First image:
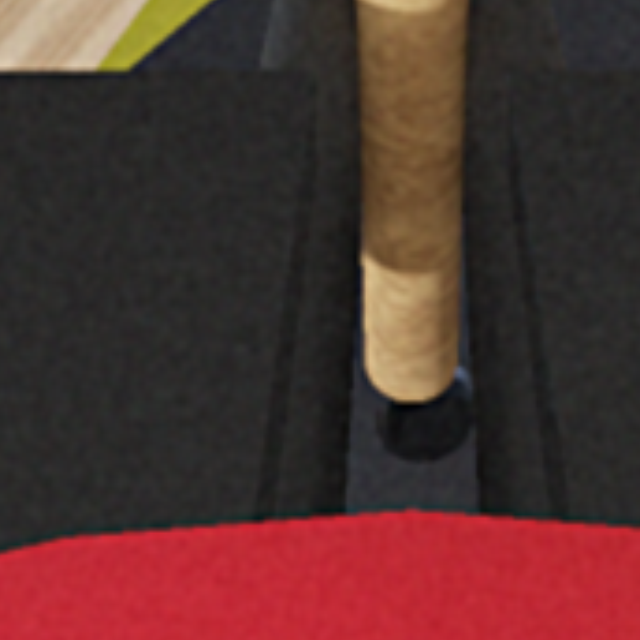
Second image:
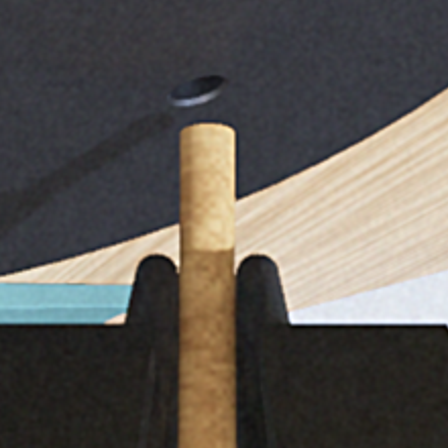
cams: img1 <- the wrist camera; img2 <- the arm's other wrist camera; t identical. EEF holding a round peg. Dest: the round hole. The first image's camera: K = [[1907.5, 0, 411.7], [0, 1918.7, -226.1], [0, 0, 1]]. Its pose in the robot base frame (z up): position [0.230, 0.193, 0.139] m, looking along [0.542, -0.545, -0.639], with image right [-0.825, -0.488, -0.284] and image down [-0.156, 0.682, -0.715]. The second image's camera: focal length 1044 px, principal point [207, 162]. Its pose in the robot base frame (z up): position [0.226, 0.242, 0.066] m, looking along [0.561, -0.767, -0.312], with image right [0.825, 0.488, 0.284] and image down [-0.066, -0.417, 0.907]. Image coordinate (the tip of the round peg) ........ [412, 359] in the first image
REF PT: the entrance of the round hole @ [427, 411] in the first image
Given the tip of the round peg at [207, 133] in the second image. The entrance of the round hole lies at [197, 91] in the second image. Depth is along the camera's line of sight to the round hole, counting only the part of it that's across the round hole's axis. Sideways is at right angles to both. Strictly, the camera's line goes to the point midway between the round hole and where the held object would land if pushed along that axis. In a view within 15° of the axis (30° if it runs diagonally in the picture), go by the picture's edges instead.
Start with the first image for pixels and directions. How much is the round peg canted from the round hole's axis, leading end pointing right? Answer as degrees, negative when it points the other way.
-15

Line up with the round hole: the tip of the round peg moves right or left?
Left

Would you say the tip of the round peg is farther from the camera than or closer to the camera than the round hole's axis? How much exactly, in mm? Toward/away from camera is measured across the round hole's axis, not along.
1 mm farther

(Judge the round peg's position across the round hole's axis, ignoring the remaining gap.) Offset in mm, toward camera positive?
-1 mm
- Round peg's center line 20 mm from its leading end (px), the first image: [412, 184]
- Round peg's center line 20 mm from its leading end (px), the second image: [207, 300]
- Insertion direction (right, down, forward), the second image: [-0.28, -0.91, 0.31]
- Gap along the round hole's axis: 5 mm
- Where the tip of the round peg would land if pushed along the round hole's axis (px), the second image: [195, 95]
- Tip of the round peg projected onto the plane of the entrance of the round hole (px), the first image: [432, 396]

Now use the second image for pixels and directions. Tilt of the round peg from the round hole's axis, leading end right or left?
Right

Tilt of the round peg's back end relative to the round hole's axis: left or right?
Left
